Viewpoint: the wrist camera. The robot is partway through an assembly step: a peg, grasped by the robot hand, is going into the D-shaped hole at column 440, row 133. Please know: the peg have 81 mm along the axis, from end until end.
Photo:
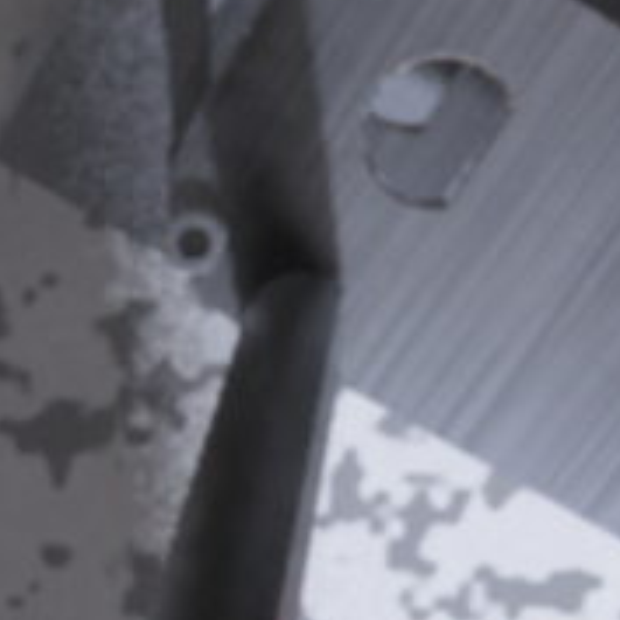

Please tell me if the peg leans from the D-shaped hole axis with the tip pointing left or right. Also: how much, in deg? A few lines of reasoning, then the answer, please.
Tip at (304, 332)
50 mm back along its center line: (251, 562)
If it were straight, that would be at (335, 610)
The difference has a component of 70.9 px left
At about 14.3 px/mm, that's 70.9 / 14.3 = 5.0 mm
Its tail end leans asin(5.0 / 50) = 6° that way, so its tip points right
Final answer: 6 degrees right

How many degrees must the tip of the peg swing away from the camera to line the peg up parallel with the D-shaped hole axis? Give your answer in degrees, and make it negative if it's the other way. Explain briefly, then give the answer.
Tip at (304, 332)
50 mm back along its center line: (251, 562)
If it were straight, that would be at (335, 610)
The difference has a component of 60.7 px closer to the camera
At about 12.46 px/mm, that's 60.7 / 12.46 = 4.9 mm
Its tail end leans asin(4.9 / 50) = 6° that way, so its tip points farther from the camera
Final answer: -6

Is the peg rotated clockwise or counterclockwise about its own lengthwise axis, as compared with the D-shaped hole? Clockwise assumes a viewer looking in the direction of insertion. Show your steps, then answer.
Across its tip, its midline runs from (255, 330) to (354, 335)
Matched to the D-shaped hole, that would run from (262, 306) to (346, 358)
So it's rolled about 31° counterclockwise
Final answer: counterclockwise

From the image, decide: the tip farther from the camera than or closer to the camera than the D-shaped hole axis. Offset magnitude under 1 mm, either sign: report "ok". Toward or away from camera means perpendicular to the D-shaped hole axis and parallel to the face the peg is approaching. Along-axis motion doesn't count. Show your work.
Tip at (304, 332), D-shaped hole at (440, 133)
Gap along the axis ≈ 1.0 mm
Pushed straight in, it lands at (304, 328)
Its miss has a component of 161.0 px farther from the camera
Scale that way ≈ 10.57 px/mm
Offset = 161.0 / 10.57 = 15.2 mm
Final answer: farther

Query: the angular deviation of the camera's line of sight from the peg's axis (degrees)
19

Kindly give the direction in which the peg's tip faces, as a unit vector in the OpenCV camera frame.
[0.13, -0.42, 0.90]

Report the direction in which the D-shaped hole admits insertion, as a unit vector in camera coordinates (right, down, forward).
[0.01, -0.49, 0.87]
